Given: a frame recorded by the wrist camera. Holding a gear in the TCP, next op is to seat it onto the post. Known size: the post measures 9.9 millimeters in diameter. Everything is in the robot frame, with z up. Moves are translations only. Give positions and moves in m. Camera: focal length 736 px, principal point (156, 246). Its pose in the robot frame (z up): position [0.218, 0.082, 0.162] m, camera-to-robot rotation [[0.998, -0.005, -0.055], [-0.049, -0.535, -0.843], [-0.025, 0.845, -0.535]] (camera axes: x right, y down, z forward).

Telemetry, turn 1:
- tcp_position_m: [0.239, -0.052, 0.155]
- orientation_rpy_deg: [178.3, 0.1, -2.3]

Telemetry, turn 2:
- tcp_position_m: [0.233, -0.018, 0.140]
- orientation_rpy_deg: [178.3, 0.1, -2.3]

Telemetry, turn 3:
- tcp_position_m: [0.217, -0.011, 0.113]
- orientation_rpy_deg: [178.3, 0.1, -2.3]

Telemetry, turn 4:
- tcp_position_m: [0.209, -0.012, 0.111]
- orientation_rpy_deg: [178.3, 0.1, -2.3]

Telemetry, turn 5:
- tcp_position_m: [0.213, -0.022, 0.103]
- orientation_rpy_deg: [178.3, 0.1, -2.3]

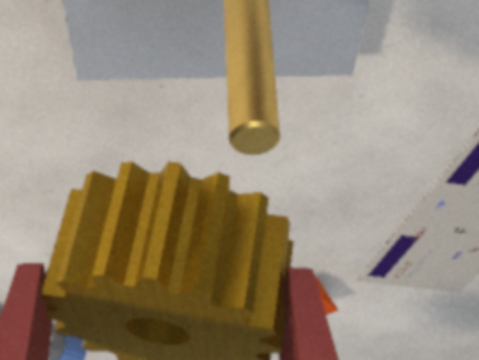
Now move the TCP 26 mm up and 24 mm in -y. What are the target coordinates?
[0.213, -0.046, 0.129]
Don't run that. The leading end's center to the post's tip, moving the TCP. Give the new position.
[0.227, -0.028, 0.079]
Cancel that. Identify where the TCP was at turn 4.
[0.209, -0.012, 0.111]
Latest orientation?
[178.3, 0.1, -2.3]
